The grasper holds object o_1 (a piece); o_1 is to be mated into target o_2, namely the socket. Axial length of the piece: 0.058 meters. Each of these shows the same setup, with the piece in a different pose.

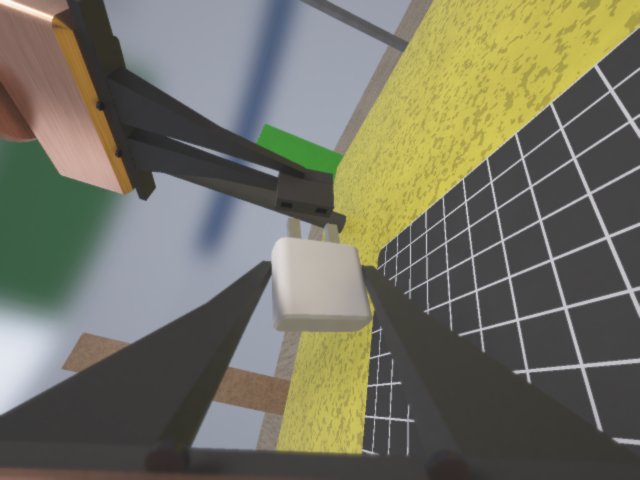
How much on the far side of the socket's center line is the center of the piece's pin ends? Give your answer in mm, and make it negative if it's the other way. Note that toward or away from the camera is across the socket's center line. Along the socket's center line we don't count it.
-10
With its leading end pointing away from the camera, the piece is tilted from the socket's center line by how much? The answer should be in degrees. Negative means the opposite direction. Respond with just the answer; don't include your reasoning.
2.4
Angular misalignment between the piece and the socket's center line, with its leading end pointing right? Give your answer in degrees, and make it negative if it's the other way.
-5.9
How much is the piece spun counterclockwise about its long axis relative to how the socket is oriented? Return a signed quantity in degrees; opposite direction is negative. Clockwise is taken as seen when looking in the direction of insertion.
-5.9
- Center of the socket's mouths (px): (304, 208)
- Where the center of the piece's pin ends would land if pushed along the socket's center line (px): (312, 198)

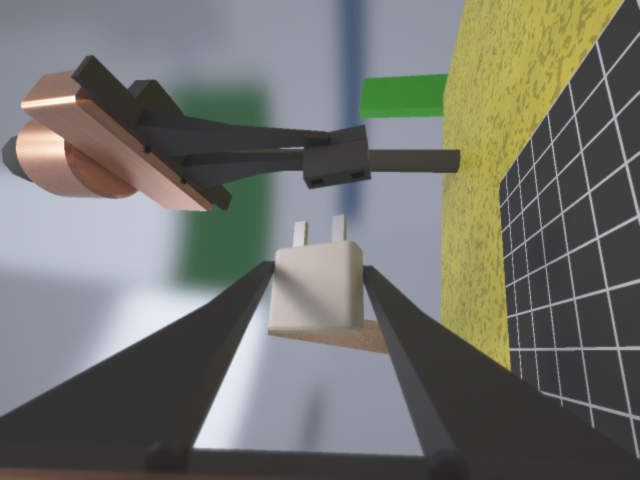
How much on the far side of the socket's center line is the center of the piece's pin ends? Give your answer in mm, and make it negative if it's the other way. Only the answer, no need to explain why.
10
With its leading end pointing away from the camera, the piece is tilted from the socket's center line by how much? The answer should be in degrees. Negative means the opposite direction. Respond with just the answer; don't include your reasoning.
-1.8
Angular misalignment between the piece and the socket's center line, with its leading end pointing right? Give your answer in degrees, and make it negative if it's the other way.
2.5
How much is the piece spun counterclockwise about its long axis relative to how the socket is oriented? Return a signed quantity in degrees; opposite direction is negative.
7.6
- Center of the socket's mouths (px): (337, 178)
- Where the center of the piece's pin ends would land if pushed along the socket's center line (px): (320, 189)
